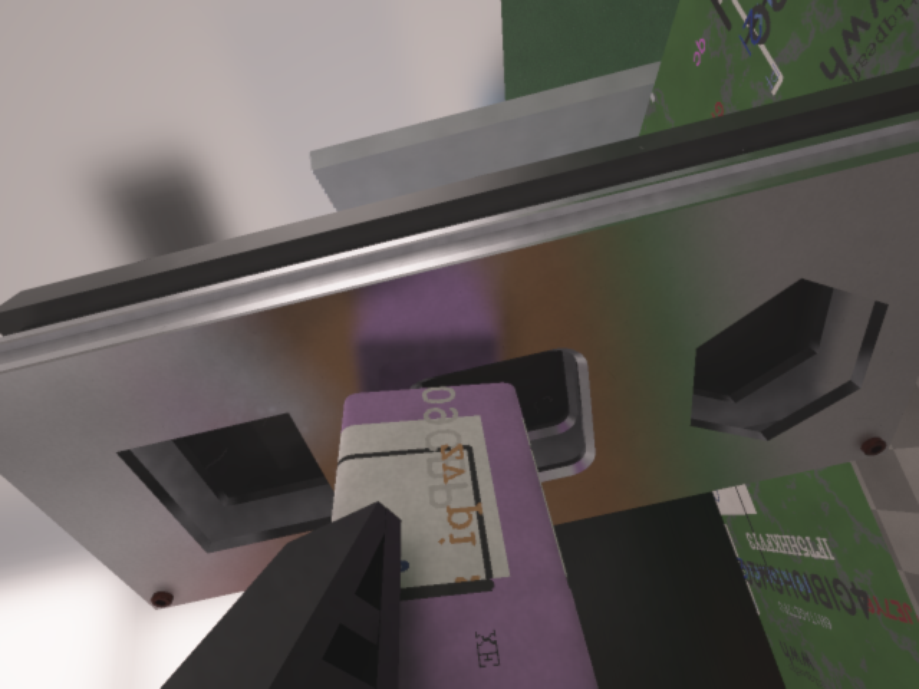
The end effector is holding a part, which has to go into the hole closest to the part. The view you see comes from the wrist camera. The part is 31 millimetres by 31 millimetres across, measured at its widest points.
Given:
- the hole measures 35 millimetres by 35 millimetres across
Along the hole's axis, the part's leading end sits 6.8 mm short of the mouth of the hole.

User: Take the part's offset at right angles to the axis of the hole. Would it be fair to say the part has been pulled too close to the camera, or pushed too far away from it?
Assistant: pulled
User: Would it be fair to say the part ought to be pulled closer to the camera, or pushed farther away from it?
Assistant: pushed
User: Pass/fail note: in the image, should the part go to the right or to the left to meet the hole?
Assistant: To the right
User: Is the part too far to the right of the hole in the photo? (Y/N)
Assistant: N
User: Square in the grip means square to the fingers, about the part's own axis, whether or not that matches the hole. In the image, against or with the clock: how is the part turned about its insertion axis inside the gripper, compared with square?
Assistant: with the clock
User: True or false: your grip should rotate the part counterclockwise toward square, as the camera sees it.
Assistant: True
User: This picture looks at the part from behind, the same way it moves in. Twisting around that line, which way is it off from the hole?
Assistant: Clockwise.
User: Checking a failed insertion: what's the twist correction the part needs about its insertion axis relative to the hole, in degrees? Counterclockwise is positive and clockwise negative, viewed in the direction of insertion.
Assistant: 12°
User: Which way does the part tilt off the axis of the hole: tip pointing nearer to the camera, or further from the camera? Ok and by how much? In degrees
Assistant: Nearer, 5 deg
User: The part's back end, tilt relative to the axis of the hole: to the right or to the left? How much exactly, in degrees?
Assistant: 0 deg
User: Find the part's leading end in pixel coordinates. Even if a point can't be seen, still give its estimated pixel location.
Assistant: (433, 440)
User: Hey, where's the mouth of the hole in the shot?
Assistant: (505, 431)
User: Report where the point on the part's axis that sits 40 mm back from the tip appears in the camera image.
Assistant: (451, 671)
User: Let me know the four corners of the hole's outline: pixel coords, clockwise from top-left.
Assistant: (406, 389), (578, 350), (589, 466), (446, 498)
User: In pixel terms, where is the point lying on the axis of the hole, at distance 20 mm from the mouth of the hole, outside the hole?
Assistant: (524, 507)
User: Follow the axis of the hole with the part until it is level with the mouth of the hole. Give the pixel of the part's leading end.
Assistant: (431, 417)
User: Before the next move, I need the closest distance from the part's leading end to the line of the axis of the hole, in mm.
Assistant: 17 mm
